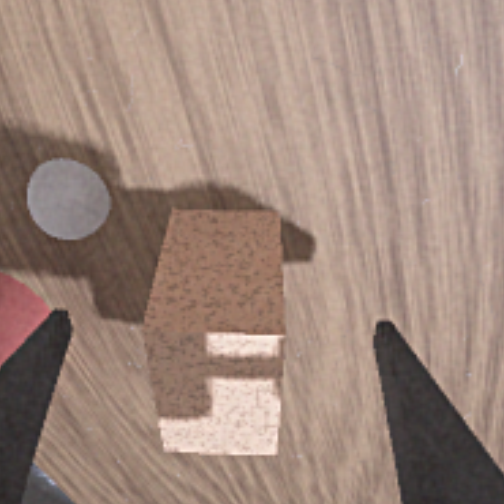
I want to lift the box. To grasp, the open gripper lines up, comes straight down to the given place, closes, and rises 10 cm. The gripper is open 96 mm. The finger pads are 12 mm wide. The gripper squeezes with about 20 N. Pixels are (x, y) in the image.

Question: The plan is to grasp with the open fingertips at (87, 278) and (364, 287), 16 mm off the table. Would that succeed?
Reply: Yes.
